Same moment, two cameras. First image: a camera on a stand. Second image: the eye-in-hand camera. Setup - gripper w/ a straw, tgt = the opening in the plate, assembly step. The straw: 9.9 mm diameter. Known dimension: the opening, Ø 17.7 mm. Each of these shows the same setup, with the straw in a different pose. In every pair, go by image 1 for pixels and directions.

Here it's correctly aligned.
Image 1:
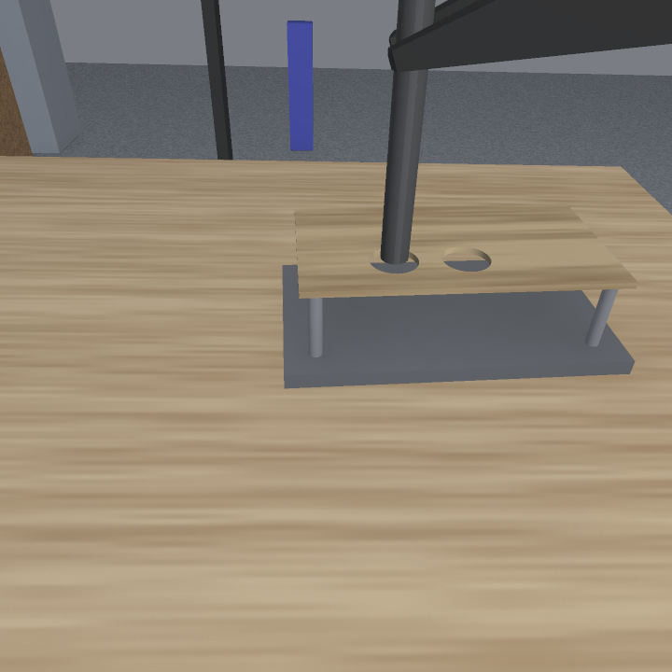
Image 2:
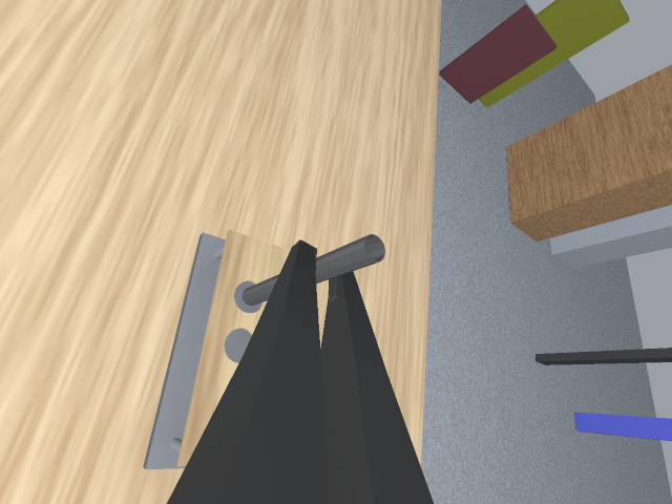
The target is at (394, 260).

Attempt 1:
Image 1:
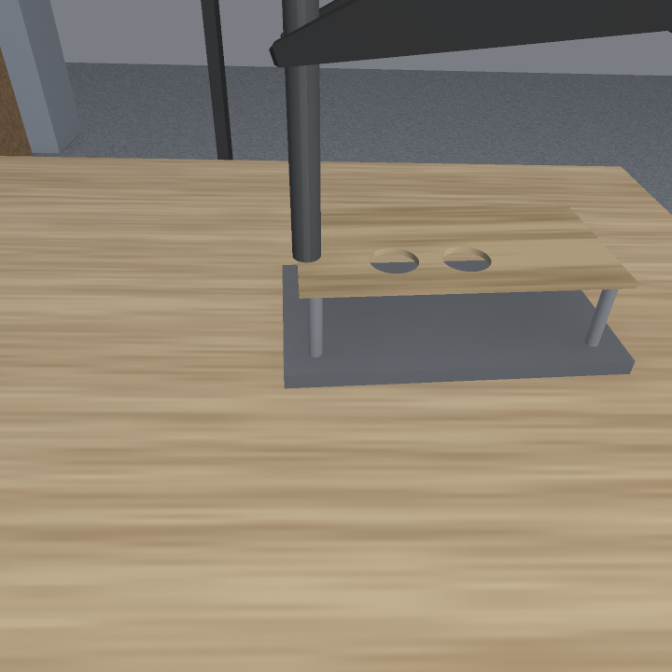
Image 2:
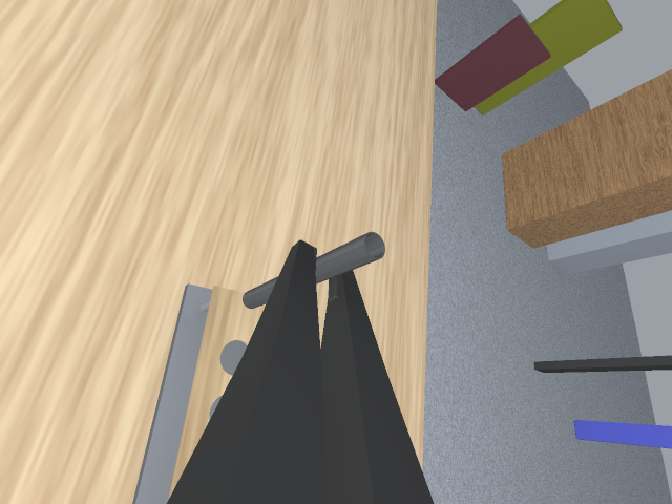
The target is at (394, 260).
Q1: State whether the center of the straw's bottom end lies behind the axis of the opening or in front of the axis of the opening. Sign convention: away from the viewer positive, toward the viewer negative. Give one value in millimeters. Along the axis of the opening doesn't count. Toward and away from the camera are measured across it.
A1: -2.3

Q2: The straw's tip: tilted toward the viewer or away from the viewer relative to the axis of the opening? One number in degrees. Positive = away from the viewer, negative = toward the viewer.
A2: 1
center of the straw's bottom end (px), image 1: (306, 255)

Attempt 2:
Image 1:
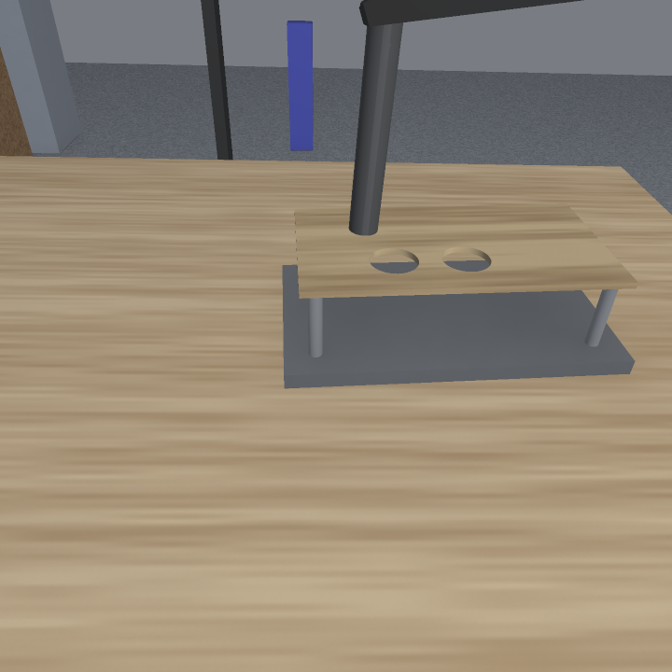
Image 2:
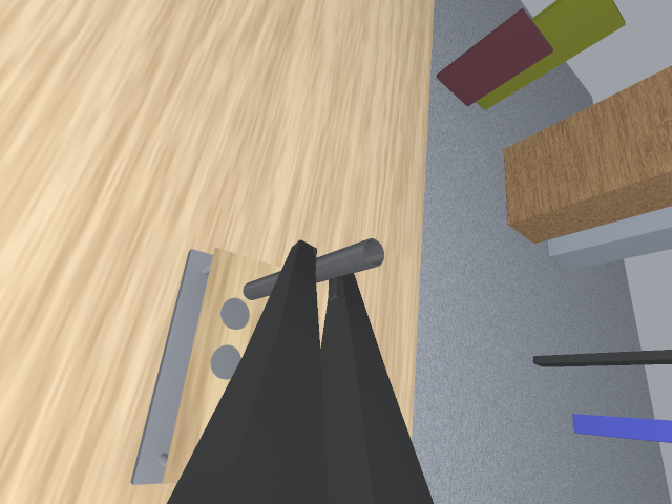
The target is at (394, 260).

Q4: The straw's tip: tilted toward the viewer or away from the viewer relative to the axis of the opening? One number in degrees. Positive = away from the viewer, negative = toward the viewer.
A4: 0
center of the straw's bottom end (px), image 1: (363, 228)
